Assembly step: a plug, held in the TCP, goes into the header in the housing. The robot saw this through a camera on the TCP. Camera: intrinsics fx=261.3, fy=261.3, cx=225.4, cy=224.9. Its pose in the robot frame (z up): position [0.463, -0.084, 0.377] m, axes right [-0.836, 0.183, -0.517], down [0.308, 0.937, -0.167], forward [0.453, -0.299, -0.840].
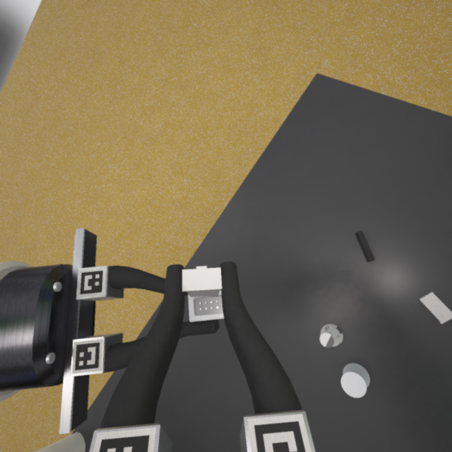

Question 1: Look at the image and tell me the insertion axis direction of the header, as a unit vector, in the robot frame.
[0.54, 0.00, -0.84]

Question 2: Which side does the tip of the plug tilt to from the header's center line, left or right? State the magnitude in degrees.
Left, 2°

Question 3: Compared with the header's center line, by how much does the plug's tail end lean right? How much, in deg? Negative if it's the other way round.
2

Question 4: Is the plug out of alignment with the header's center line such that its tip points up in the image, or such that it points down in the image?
Down

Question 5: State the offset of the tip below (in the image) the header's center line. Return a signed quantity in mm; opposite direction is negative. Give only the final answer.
-8.6

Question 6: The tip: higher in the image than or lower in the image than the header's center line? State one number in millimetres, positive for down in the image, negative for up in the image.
-8.6
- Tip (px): (204, 288)
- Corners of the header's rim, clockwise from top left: (193, 297), (222, 294), (224, 312), (194, 316)
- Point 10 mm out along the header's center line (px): (207, 305)
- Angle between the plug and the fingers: 63°
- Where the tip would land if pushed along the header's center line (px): (204, 288)
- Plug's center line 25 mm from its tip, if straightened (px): (200, 283)
